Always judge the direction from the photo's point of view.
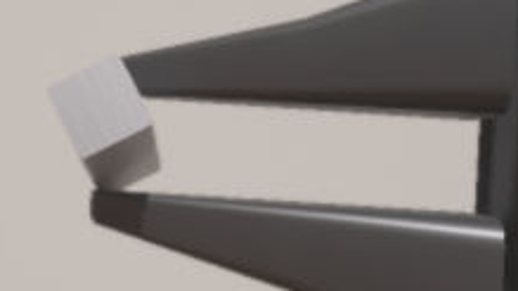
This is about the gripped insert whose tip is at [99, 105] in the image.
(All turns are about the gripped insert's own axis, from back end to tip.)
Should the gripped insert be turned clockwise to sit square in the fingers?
yes
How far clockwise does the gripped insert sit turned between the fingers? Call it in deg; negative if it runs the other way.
-31
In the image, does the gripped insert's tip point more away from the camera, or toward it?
toward
